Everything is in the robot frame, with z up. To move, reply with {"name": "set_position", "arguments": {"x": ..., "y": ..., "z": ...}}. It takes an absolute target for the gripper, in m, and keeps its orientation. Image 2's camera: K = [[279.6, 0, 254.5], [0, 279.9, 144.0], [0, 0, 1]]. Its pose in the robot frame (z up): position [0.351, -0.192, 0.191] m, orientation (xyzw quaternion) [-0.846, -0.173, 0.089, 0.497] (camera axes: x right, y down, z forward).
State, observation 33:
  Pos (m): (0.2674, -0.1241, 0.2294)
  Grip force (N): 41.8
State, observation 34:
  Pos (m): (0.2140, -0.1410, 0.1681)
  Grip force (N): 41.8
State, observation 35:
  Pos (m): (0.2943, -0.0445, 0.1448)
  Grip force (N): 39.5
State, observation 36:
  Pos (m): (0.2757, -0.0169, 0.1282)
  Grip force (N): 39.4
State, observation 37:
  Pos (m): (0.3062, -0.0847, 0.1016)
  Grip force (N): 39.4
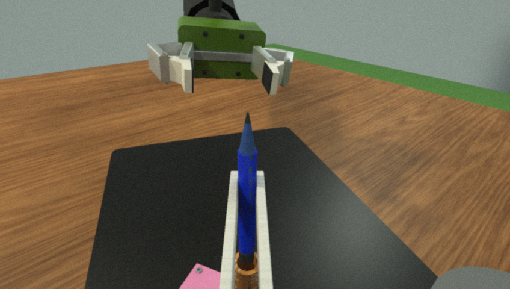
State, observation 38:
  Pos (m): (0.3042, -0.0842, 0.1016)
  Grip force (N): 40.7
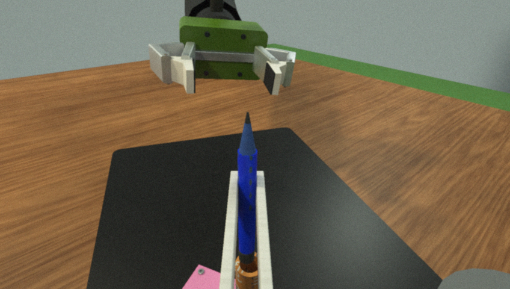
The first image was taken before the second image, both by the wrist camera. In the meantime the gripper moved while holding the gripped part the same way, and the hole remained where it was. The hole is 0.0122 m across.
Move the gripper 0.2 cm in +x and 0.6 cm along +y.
{"name": "set_position", "arguments": {"x": 0.3062, "y": -0.0782, "z": 0.1016}}
